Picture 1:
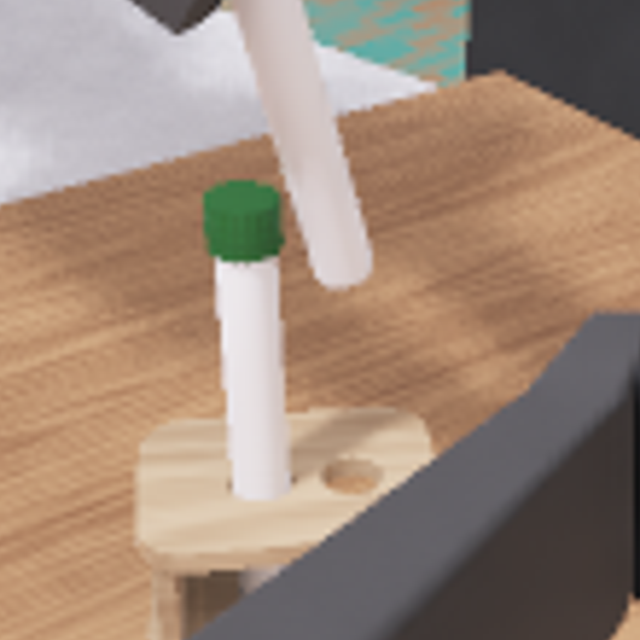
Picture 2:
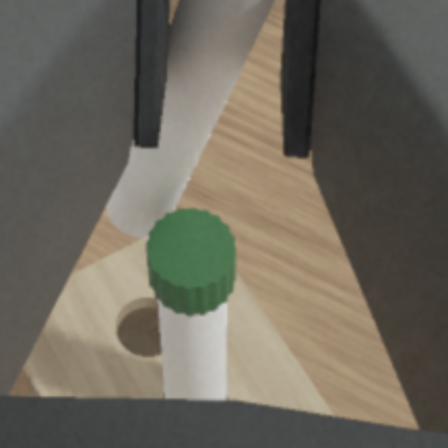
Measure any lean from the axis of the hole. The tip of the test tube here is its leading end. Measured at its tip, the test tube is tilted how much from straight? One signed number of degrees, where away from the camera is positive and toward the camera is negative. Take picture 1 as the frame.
+6°
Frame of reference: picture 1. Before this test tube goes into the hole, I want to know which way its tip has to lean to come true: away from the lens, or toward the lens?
Toward the lens
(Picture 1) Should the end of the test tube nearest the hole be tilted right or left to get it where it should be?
left
